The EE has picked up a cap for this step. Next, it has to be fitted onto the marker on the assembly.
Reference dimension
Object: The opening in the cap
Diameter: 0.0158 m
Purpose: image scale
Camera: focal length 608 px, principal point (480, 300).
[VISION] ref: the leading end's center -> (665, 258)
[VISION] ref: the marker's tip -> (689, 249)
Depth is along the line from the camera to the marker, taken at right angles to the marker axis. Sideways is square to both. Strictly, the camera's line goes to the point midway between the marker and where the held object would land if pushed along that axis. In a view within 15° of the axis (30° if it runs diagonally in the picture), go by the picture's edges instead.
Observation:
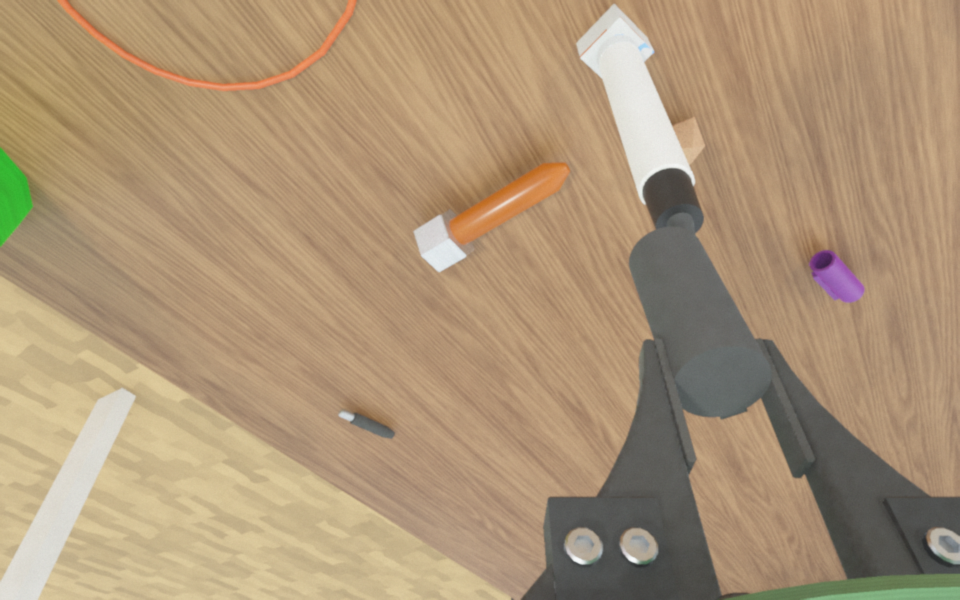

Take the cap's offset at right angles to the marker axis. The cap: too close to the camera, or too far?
Too close
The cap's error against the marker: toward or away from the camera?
Toward
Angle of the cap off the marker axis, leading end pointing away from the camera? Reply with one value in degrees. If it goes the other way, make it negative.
9
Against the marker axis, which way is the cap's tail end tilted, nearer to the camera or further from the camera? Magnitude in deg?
9° nearer
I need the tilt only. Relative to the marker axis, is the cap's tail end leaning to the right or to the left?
Right
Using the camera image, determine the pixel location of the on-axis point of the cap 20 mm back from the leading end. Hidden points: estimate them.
(686, 305)
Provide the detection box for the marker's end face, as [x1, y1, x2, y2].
[680, 242, 697, 255]
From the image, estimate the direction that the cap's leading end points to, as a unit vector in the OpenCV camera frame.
[0.02, -0.58, 0.82]
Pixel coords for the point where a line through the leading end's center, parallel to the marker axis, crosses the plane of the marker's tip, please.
(659, 240)
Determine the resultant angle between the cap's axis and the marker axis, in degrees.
10
